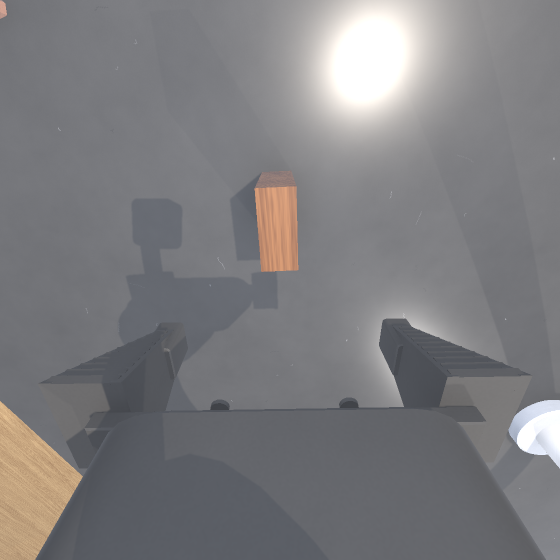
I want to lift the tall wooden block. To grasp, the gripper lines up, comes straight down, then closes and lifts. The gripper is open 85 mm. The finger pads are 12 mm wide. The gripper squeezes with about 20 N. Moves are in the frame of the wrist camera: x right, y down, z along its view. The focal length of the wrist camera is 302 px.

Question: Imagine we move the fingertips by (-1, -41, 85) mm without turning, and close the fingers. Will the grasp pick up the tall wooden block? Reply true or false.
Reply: false
